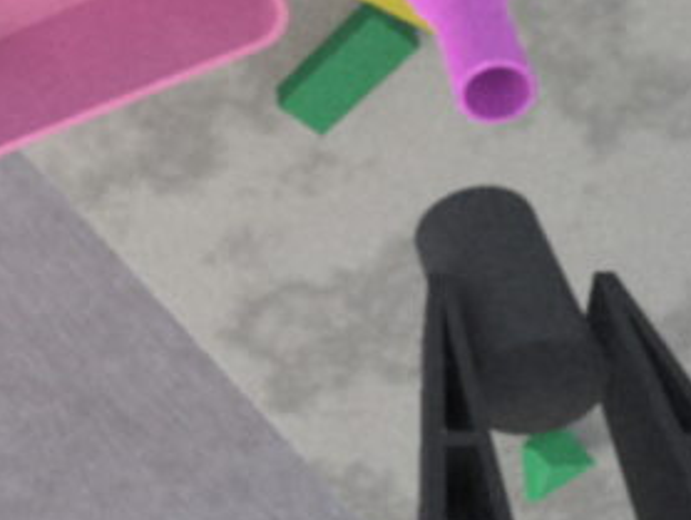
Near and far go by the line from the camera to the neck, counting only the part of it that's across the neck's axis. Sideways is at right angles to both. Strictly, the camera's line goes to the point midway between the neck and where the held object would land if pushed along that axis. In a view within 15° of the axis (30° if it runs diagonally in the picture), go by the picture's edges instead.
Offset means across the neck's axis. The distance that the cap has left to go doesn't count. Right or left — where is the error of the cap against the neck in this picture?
Left
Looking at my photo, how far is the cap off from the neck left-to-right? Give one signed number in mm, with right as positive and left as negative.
-9 mm
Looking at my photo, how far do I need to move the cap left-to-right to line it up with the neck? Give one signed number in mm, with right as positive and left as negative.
+9 mm
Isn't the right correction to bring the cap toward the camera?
Yes
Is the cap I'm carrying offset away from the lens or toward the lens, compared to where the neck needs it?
It's offset away from the lens.
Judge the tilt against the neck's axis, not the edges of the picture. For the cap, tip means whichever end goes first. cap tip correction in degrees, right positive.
5.0
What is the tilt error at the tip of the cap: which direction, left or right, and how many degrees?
Left, 5.0°
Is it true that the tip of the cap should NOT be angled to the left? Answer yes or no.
yes
